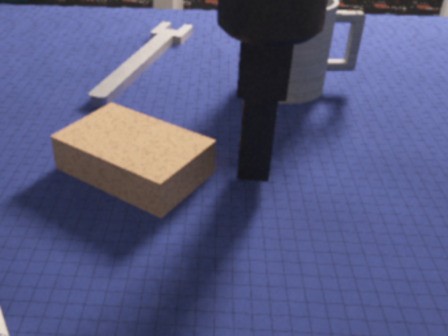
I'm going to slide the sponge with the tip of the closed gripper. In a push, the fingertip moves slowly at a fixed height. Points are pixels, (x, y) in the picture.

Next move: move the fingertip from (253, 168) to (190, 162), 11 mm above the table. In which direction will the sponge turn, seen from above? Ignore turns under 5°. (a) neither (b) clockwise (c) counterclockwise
a
